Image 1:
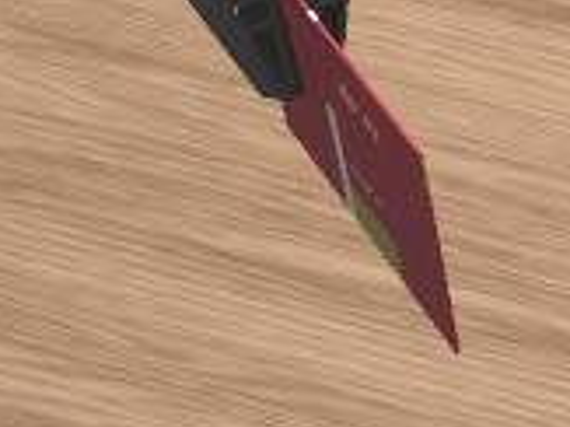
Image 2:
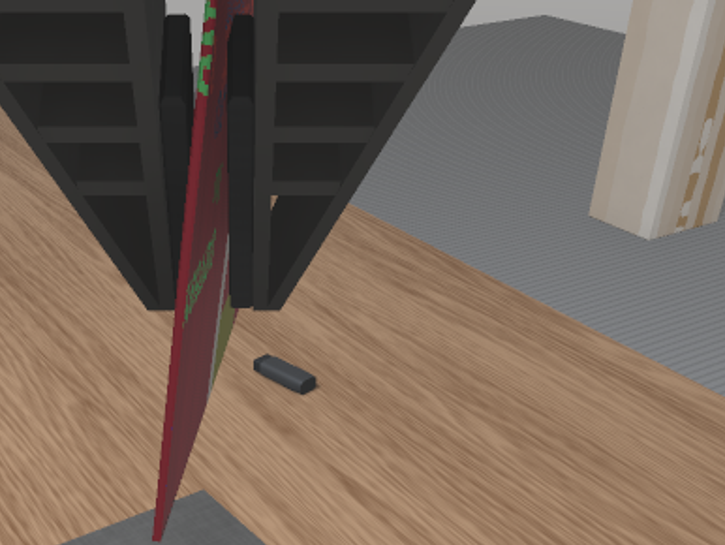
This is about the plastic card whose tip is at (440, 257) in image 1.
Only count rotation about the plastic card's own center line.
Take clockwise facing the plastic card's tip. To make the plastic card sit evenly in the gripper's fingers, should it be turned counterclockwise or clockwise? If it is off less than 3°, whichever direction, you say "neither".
clockwise
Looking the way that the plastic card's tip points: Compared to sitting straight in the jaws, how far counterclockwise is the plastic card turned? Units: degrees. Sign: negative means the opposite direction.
-8
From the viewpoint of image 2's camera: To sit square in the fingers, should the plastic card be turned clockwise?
no
